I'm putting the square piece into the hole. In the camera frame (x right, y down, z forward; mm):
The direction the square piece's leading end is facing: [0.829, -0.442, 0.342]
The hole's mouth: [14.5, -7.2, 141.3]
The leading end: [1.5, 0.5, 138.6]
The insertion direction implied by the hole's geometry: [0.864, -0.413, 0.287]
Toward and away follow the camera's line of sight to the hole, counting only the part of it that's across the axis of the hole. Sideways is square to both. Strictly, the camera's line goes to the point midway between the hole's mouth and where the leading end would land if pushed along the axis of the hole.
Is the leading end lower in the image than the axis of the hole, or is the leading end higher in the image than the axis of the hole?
Lower

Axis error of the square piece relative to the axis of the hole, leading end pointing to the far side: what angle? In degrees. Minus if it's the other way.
3

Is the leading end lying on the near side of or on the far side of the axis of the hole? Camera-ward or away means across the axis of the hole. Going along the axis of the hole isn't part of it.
Far side

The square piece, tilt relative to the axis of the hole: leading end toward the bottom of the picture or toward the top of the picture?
Up
